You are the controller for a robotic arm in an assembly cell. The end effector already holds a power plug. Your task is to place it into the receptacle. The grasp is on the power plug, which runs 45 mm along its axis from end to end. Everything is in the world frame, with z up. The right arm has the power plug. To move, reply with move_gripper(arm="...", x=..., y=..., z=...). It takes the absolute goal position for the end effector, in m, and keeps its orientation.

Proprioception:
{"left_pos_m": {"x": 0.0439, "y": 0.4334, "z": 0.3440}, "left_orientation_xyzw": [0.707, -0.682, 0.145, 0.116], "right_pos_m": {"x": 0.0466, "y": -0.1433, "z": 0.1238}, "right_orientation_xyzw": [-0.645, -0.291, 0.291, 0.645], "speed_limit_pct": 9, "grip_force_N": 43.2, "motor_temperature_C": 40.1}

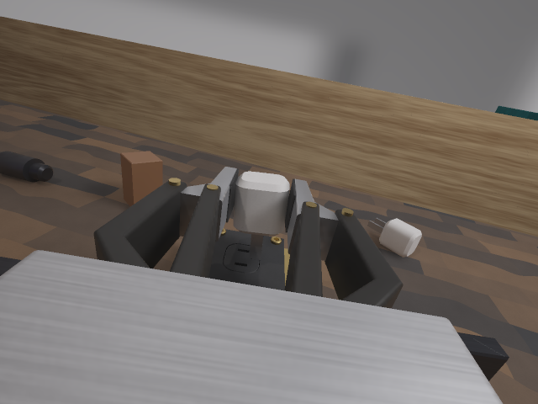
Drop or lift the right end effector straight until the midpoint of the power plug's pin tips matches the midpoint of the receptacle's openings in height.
move_gripper(arm="right", x=0.0466, y=-0.1433, z=0.1203)
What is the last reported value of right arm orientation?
[-0.645, -0.291, 0.291, 0.645]
